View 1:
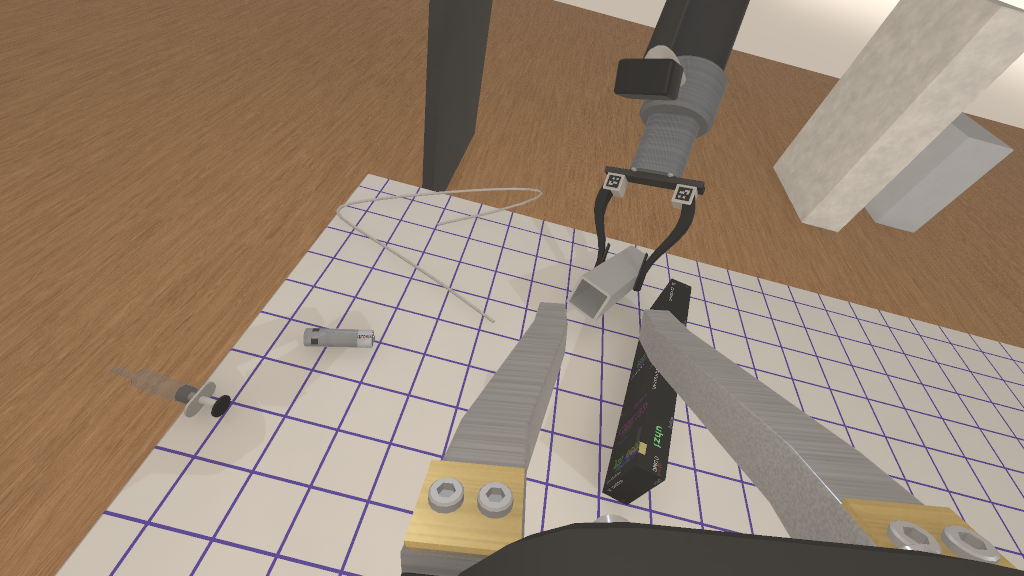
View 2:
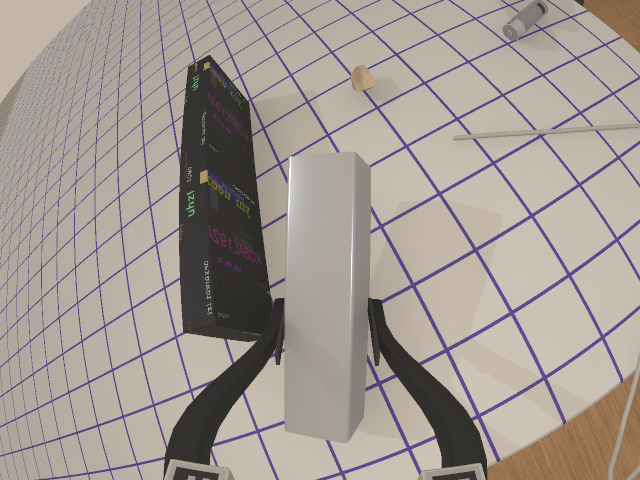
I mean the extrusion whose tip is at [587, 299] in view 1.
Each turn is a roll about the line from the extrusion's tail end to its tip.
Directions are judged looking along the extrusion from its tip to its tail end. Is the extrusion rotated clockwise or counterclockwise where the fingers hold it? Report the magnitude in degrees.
clockwise, 19°
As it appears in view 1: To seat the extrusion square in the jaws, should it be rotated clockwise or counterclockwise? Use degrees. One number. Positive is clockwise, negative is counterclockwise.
-19
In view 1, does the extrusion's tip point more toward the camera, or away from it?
toward
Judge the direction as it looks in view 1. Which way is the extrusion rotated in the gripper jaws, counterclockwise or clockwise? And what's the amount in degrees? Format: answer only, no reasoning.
clockwise, 19°
